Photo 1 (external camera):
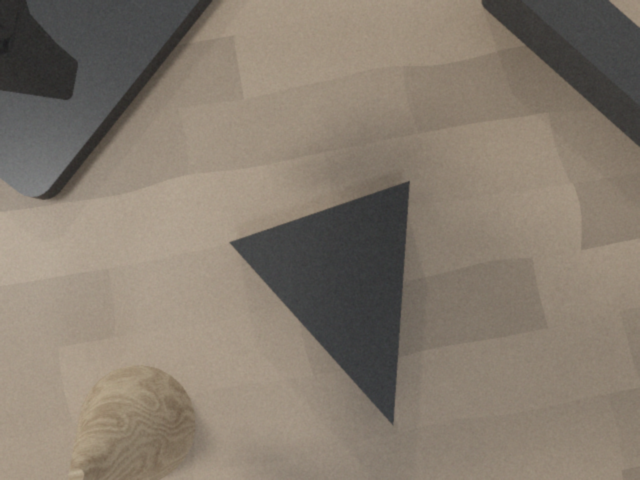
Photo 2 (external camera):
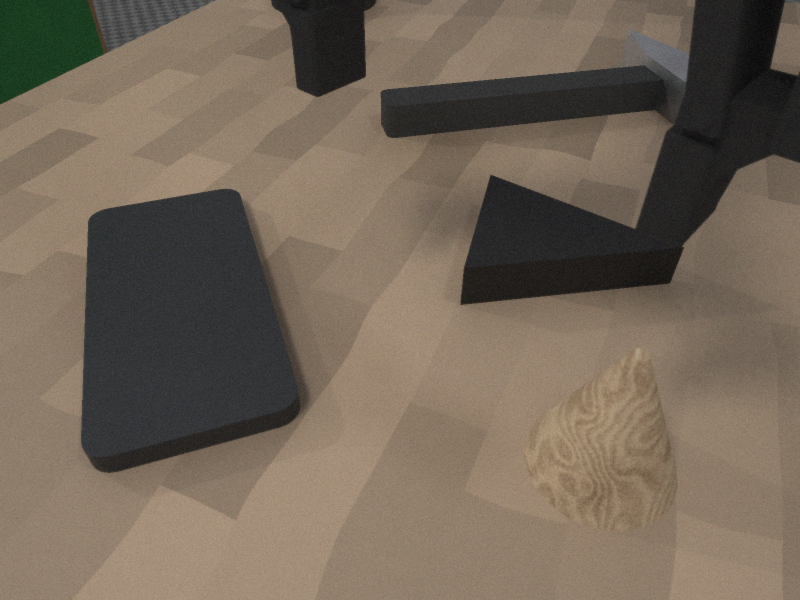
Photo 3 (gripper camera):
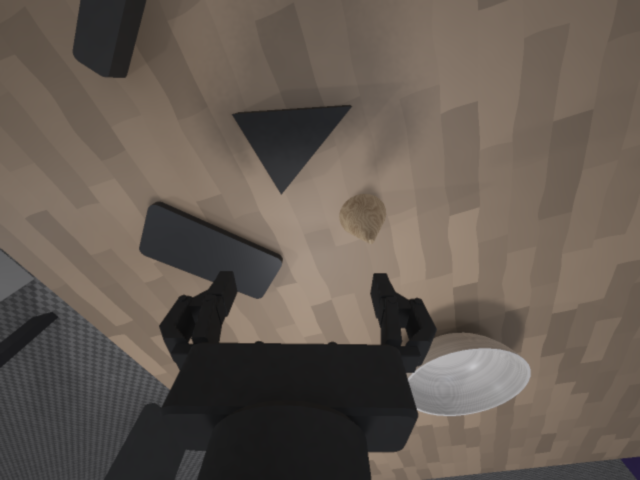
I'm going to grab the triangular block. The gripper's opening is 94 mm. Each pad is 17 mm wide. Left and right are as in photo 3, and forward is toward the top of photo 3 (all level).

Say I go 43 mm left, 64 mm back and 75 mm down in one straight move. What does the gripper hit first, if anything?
Nothing
